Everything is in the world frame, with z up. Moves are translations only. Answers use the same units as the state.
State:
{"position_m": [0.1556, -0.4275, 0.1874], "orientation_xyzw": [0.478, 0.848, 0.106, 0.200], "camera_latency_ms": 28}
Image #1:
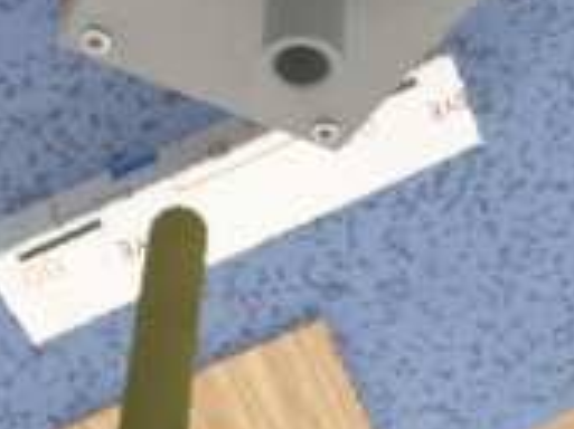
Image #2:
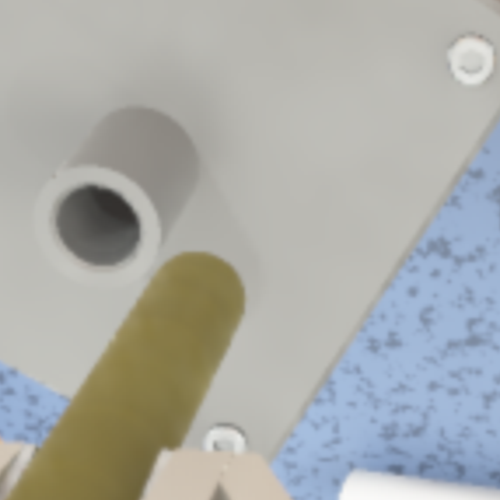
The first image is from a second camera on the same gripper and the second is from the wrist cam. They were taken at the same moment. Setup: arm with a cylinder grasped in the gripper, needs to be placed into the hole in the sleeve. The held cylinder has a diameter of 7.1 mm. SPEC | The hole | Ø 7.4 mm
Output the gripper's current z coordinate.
0.1874 m

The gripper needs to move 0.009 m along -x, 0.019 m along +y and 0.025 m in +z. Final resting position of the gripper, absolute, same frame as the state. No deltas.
[0.1466, -0.4085, 0.2124]
